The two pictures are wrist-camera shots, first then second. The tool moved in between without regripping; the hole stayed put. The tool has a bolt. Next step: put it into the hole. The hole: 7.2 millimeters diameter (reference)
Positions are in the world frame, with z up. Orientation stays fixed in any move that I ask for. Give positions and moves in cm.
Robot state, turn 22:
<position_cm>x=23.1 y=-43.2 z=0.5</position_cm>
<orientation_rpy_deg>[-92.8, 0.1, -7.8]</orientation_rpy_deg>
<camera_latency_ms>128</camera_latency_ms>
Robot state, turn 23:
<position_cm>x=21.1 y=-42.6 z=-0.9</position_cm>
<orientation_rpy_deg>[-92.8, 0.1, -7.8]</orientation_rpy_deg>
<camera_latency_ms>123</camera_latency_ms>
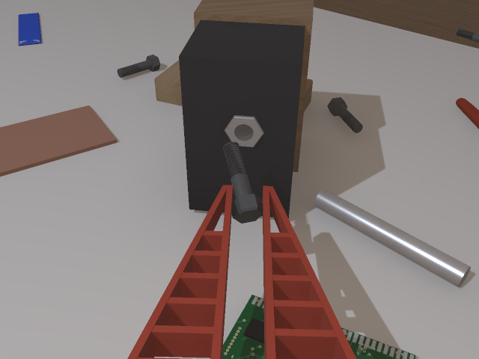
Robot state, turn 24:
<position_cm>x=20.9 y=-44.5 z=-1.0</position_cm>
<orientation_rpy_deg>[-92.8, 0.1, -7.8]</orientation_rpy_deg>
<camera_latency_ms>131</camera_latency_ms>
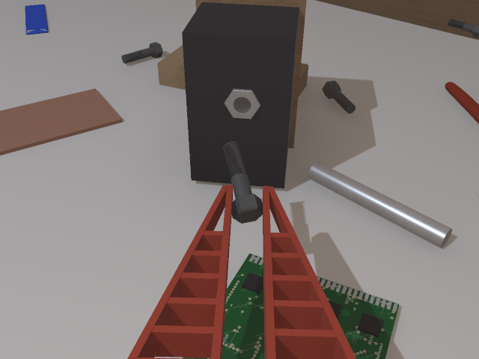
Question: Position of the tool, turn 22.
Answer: x=23.1 y=-43.2 z=0.5

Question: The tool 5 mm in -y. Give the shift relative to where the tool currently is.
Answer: x=0.0 y=-0.5 z=0.0
